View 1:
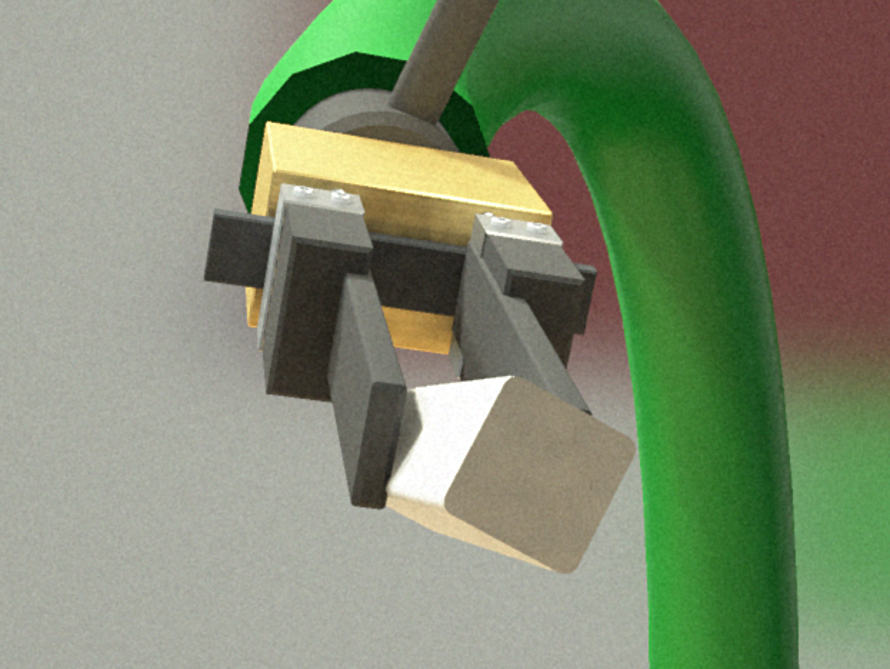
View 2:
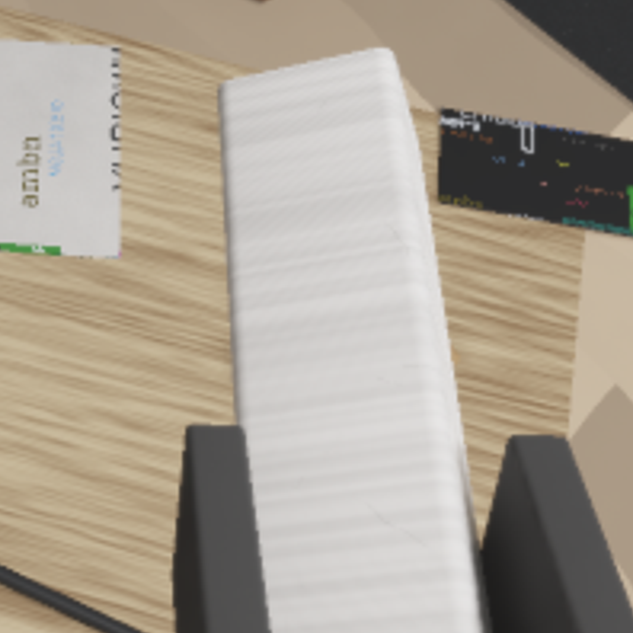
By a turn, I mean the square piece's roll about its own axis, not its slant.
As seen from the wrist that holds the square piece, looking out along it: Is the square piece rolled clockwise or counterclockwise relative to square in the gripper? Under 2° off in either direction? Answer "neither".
Counterclockwise

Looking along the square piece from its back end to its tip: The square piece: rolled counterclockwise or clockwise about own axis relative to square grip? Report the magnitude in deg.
Counterclockwise, 21°

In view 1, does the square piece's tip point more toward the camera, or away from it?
Toward
